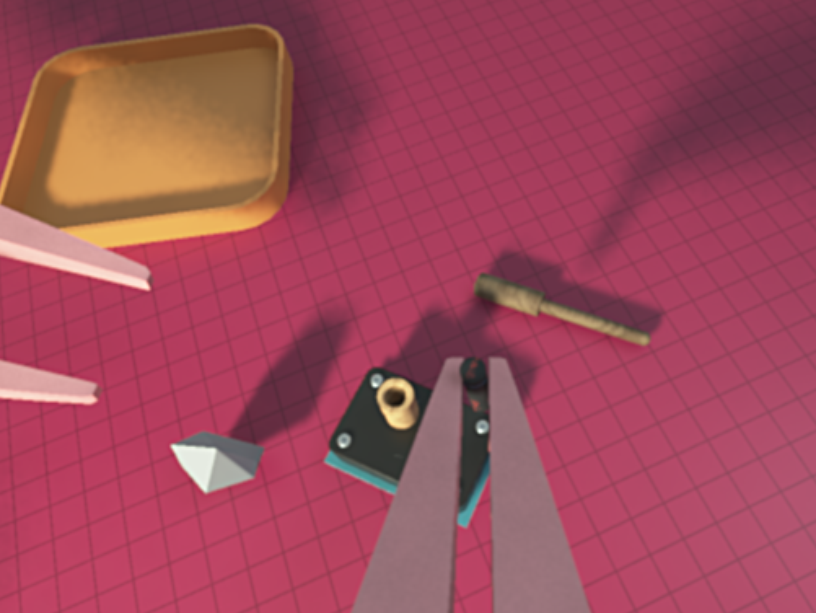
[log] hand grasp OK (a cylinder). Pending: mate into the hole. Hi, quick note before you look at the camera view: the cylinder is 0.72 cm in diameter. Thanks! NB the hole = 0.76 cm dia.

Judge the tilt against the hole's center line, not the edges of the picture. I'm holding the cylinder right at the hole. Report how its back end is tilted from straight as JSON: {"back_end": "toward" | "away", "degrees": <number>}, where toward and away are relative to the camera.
{"back_end": "toward", "degrees": 3}

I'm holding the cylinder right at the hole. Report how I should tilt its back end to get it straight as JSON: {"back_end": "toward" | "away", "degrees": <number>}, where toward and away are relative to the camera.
{"back_end": "away", "degrees": 3}

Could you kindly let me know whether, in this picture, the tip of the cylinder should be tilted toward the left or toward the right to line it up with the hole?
The tip should be tilted toward the left.

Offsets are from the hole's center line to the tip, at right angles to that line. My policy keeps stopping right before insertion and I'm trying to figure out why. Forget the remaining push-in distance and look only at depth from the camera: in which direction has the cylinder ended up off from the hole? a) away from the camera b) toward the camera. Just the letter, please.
b

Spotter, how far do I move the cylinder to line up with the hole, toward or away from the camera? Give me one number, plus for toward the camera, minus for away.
-10.7 mm

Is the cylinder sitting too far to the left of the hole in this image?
No

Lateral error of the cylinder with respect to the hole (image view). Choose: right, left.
Right

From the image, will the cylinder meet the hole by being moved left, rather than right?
Yes
